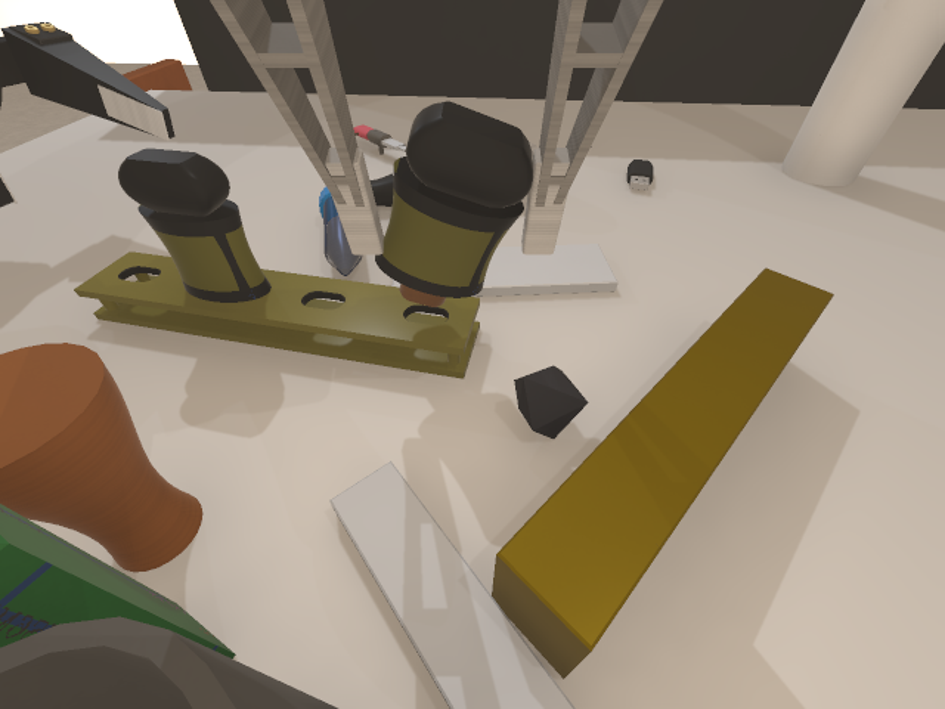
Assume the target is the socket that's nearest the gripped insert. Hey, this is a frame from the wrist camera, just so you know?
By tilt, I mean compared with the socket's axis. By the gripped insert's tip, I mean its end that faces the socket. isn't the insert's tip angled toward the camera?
no
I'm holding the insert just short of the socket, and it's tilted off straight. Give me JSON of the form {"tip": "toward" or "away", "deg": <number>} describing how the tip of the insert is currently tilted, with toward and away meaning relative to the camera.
{"tip": "away", "deg": 13.9}
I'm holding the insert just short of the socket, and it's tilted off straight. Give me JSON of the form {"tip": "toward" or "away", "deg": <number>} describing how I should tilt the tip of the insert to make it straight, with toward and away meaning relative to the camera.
{"tip": "toward", "deg": 13.9}
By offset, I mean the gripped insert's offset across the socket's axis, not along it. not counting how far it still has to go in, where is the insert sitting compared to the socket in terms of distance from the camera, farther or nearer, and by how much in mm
nearer, 1.9 mm
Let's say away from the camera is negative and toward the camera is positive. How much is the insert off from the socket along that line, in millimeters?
+1.9 mm
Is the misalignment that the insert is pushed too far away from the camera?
No
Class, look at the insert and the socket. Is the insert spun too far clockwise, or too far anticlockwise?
anticlockwise
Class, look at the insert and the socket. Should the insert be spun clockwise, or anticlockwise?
clockwise
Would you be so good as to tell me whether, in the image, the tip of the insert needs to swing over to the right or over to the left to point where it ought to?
It needs to swing 17.1° over to the right.
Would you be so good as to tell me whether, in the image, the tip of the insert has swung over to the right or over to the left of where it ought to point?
It has swung 17.1° over to the left.
